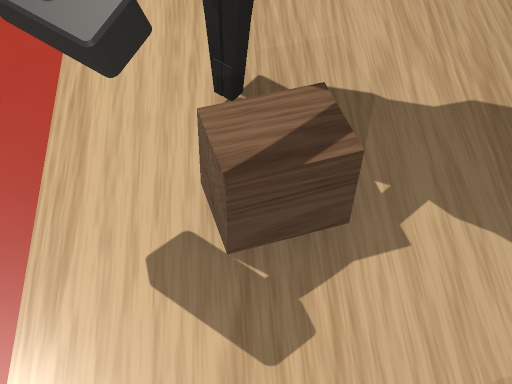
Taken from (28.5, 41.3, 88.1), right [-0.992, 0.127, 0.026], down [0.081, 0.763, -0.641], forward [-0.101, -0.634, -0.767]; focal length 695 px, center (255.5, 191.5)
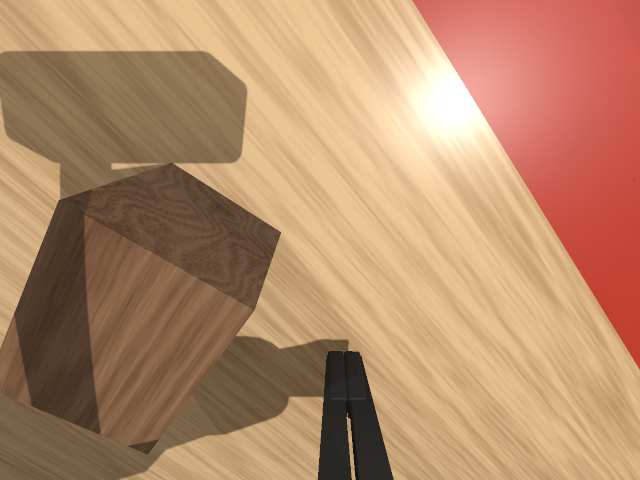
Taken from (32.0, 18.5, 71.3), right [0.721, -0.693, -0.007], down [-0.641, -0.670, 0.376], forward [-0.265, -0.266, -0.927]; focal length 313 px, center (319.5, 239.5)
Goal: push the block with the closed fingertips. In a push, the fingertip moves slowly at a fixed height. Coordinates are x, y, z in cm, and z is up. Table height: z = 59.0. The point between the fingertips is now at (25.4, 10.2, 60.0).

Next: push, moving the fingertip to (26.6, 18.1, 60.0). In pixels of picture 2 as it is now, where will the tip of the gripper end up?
(226, 225)

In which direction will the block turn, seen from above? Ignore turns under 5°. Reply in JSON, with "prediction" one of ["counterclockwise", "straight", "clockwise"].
{"prediction": "counterclockwise"}
